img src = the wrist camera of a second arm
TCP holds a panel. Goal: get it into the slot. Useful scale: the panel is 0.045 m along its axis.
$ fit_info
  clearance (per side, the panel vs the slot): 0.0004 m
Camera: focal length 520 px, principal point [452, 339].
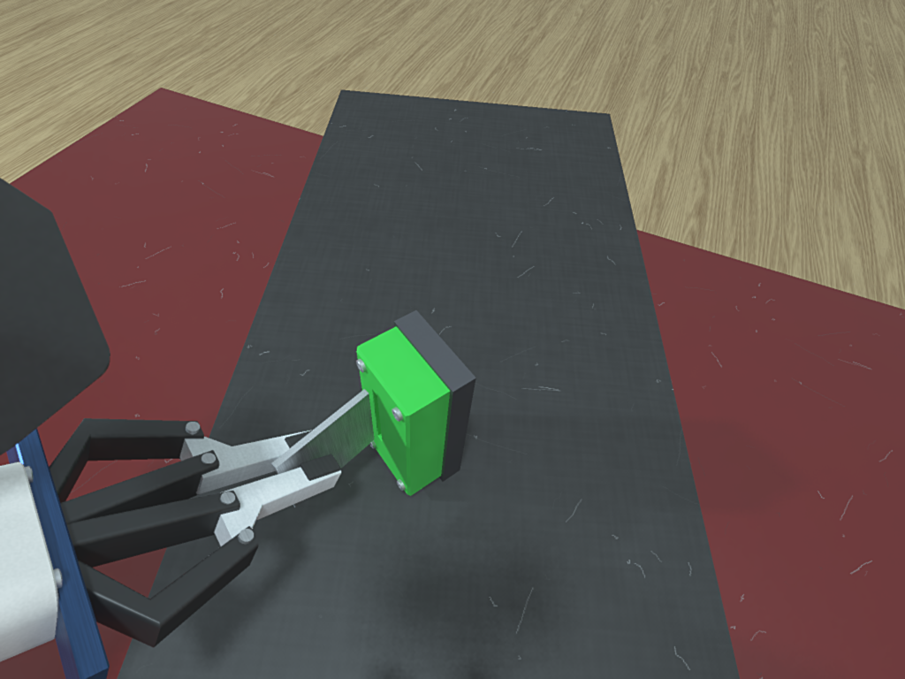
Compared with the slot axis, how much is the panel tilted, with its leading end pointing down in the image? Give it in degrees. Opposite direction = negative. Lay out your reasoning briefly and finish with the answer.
Leading end at [370, 415]
20 mm back along its center line: [334, 445]
If it were straight, that would be at [329, 439]
The difference has a component of 7.9 px down in the image
At about 2.37 px/mm, that's 7.9 / 2.37 = 3.3 mm
Its back end leans asin(3.3 / 20) = 9° that way, so its leading end points up in the image
Answer: -9
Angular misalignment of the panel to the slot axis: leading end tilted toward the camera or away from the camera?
away
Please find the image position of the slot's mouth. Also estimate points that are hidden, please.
[377, 417]
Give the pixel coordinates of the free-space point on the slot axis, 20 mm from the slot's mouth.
[337, 440]
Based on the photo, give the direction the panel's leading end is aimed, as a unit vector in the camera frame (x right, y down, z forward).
[0.68, -0.56, 0.48]
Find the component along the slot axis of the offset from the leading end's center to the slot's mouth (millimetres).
3.4 mm
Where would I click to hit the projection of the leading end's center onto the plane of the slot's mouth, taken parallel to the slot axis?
[376, 411]
